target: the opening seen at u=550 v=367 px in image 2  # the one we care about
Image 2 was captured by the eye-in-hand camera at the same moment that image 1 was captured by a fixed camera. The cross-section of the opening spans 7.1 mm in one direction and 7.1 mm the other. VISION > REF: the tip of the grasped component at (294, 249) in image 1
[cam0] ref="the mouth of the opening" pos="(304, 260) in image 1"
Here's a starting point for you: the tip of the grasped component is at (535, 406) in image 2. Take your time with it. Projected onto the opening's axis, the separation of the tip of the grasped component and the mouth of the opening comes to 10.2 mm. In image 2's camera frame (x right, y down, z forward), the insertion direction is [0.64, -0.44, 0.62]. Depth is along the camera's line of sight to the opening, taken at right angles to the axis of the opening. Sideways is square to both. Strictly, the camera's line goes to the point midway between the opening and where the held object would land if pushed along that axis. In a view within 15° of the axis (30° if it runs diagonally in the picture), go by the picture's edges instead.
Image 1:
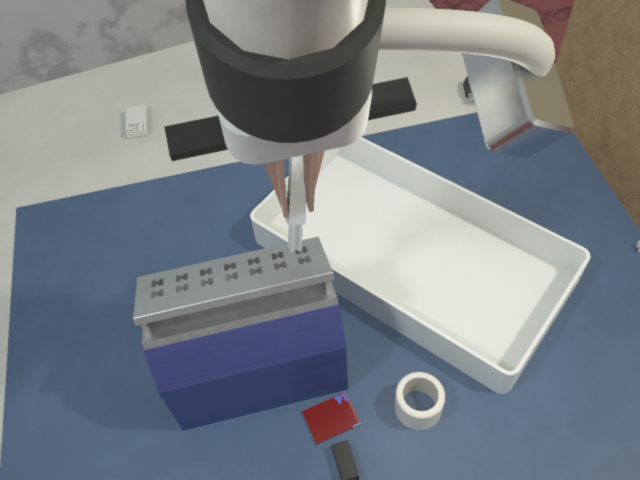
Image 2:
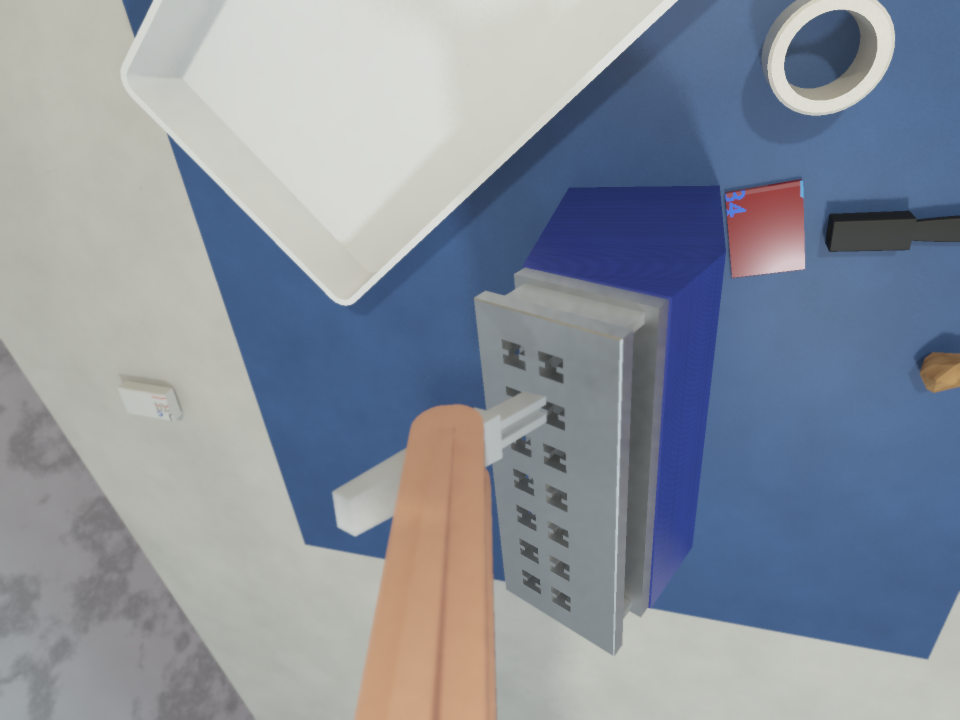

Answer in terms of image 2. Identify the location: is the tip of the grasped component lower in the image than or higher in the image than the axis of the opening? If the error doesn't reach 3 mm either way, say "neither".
Lower
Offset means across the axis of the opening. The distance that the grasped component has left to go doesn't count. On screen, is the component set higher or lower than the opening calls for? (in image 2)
lower
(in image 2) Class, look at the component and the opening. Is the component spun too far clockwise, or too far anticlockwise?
anticlockwise
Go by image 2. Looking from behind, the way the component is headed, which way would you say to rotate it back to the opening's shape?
Clockwise.
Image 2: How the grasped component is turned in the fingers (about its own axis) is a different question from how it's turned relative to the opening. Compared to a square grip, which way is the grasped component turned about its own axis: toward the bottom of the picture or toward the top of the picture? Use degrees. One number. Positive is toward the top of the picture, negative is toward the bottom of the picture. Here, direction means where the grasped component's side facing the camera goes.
7
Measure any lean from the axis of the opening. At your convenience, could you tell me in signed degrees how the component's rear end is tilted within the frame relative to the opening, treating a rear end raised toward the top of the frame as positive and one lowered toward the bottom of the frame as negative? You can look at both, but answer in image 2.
+7°
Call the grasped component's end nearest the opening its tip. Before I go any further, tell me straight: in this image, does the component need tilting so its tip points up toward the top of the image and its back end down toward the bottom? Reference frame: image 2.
Yes
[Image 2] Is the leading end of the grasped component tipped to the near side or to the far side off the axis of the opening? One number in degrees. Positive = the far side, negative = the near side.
8
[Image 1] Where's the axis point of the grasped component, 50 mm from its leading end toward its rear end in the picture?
(297, 166)
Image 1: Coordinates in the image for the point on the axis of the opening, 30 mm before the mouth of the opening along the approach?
(295, 214)
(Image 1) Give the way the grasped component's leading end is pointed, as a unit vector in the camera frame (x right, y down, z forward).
[-0.04, 0.88, 0.48]
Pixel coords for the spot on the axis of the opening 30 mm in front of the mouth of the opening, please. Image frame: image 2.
(469, 431)
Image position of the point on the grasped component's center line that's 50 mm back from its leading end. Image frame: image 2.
(368, 500)
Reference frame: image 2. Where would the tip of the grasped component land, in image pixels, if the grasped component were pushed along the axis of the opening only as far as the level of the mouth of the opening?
(560, 385)
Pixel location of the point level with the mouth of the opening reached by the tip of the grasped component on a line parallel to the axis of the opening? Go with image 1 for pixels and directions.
(297, 264)
